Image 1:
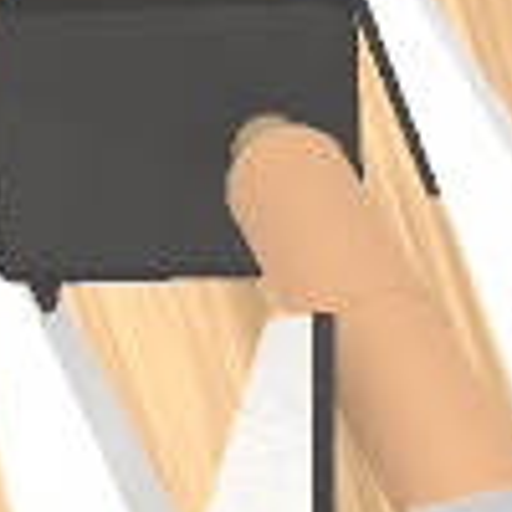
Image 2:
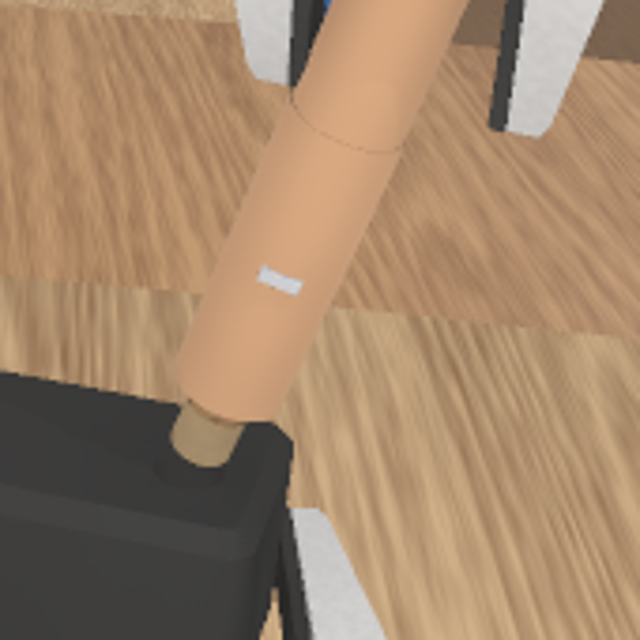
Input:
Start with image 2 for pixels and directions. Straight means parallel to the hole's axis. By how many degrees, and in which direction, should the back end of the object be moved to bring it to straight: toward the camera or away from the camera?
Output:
9°, away from the camera
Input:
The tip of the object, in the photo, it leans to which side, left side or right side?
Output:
left
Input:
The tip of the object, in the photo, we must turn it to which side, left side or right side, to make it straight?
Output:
right
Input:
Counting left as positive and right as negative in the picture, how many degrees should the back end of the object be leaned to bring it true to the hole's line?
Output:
14°
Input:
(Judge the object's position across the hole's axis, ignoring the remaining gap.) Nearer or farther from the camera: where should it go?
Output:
nearer
